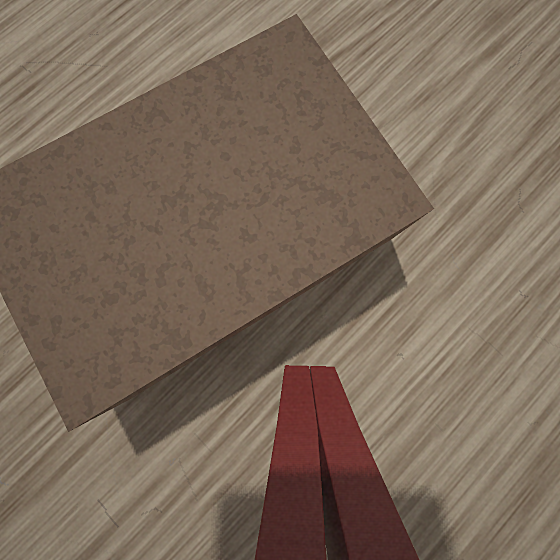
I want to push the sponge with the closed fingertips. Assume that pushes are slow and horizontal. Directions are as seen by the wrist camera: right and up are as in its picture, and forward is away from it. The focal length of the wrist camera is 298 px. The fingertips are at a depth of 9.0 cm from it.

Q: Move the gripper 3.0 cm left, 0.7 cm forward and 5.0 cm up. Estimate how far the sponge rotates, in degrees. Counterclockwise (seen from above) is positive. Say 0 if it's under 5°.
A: 0
